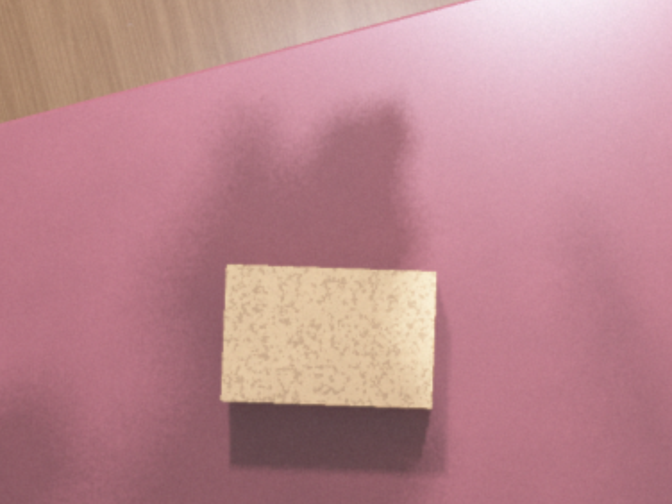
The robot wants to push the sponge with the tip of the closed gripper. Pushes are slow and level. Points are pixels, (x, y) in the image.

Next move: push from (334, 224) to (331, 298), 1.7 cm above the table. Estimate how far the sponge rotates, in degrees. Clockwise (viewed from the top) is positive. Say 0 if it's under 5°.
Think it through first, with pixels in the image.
In the image, it goes mostly down.
The center of mass is at (330, 337).
The push's line passes through the center of mass.
Pushing down, through the center of mass, slides it with almost no turn.
Answer: 0
